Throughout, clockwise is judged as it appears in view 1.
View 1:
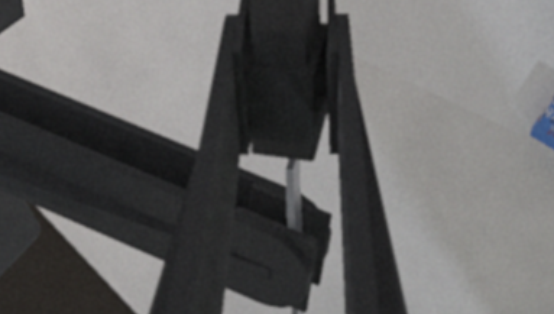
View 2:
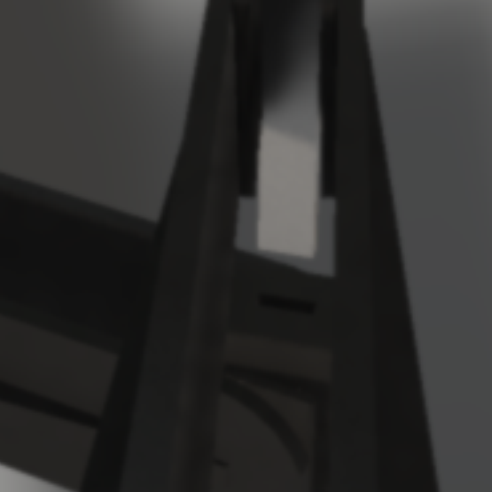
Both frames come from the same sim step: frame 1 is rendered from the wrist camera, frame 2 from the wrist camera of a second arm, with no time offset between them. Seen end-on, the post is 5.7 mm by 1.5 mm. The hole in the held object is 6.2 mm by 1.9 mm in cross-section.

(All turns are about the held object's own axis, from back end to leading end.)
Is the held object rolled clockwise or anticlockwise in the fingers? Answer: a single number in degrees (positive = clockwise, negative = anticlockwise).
+11
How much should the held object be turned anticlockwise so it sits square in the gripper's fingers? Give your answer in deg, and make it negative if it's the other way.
+11
